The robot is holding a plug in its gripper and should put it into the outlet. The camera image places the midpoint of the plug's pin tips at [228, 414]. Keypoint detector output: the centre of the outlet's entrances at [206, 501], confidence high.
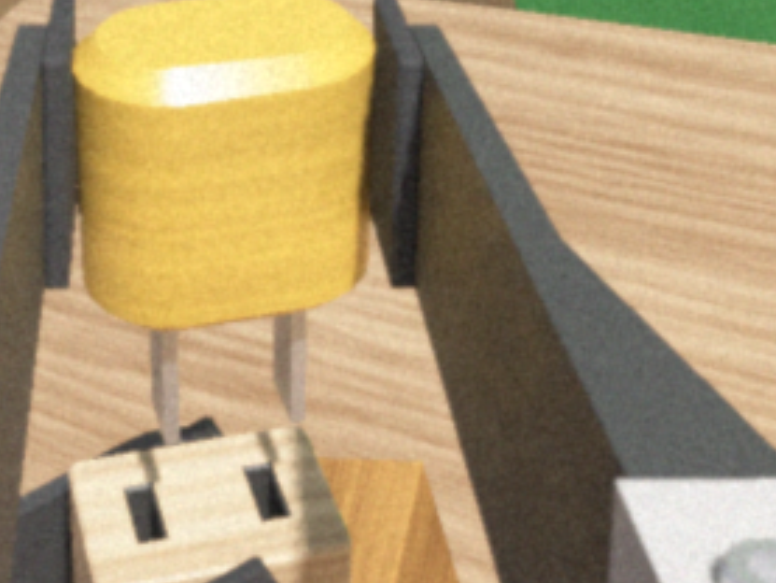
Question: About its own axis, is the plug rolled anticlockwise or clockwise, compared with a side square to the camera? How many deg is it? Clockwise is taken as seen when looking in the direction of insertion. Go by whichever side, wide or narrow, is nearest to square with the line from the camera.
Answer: anticlockwise, 14 degrees
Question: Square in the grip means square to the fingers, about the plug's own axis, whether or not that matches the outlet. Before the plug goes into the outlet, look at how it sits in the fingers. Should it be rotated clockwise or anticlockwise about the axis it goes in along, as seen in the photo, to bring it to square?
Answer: It should be rotated clockwise.
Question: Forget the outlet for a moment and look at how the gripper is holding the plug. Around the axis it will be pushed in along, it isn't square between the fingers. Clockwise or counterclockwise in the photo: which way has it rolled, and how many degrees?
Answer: counterclockwise, 12 degrees
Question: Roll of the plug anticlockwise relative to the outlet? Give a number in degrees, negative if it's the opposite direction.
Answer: 0
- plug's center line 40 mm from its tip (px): [223, 60]
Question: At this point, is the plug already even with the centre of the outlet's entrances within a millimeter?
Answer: no
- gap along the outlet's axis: 11.1 mm
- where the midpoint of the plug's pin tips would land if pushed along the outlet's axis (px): [229, 502]
